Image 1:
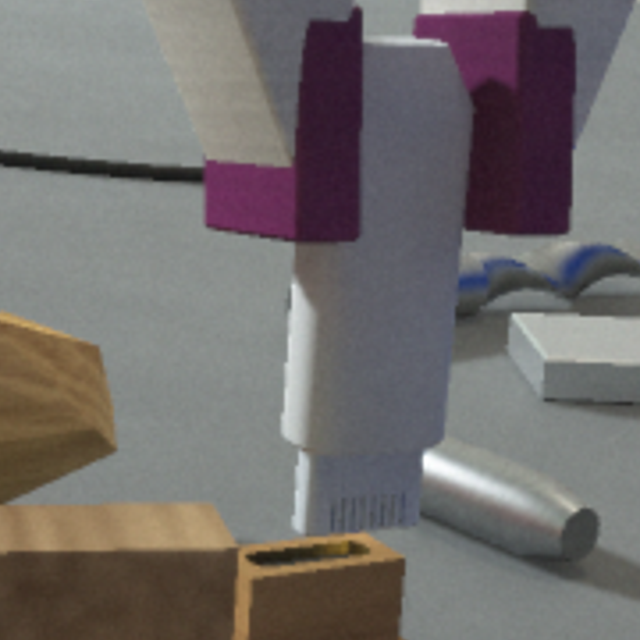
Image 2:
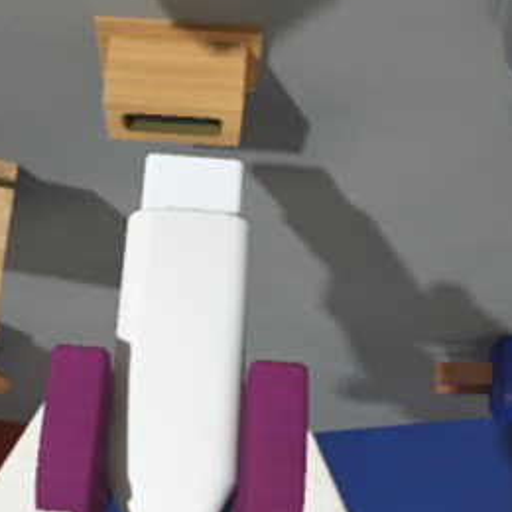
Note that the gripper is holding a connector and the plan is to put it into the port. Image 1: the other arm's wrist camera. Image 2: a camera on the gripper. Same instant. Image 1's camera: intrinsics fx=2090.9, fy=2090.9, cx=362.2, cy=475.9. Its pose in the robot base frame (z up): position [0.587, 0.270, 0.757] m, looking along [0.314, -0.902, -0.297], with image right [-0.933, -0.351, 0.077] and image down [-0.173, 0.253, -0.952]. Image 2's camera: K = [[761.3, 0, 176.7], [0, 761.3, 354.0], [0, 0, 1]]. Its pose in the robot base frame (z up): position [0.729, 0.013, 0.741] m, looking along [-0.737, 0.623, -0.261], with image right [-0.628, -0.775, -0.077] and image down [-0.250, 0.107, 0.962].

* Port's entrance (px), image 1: (308, 553)
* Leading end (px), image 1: (356, 526)
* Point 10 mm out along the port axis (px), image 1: (315, 463)
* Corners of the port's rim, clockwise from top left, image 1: (238, 554), (355, 539), (377, 553), (260, 568)
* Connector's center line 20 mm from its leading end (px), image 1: (371, 339)
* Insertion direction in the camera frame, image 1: [-0.08, 0.95, 0.30]
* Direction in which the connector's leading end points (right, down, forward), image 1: [-0.08, 0.95, 0.30]
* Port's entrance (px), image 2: (172, 124)
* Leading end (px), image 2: (195, 163)
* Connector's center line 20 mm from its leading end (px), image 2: (184, 297)
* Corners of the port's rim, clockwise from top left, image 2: (120, 112), (225, 118), (223, 137), (122, 131)
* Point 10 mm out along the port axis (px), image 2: (167, 190)
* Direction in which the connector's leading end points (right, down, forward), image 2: [0.08, -0.96, 0.26]
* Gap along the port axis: 3.8 mm
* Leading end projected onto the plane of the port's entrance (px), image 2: (197, 139)
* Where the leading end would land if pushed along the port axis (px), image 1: (353, 560)
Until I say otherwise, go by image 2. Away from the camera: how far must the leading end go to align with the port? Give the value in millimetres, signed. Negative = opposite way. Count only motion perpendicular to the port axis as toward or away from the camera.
-3.2
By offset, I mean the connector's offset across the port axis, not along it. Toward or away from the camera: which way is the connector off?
Away from the camera
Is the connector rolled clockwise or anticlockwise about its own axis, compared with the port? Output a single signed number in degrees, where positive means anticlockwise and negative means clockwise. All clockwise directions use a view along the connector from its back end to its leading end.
-2
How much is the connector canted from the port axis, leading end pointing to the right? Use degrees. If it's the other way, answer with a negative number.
0
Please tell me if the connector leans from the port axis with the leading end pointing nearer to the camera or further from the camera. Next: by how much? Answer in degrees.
0°
